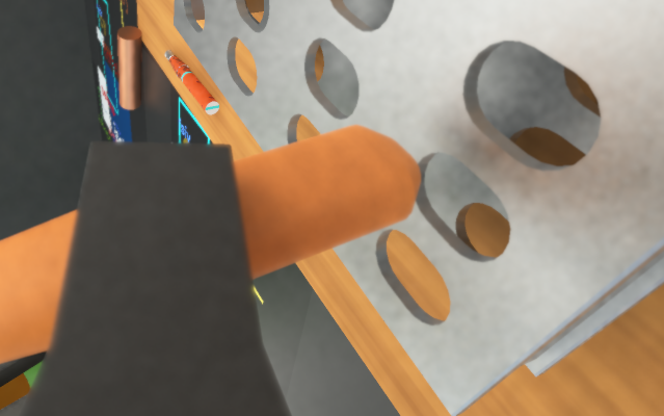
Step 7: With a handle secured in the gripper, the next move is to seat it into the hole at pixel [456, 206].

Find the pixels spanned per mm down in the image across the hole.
7.1
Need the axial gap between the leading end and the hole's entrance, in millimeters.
7.6 mm
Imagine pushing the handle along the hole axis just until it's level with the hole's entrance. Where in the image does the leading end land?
(437, 153)
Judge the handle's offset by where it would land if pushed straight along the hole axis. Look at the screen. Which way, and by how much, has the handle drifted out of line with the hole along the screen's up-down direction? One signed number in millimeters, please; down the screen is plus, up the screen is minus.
-7.9 mm
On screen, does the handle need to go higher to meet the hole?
No
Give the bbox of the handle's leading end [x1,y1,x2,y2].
[373, 136, 420, 193]
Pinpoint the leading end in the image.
(396, 164)
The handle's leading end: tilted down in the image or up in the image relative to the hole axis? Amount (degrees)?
Up, 3 degrees
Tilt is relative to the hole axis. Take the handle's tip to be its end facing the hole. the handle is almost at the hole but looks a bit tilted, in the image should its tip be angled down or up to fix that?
its tip should be angled down.
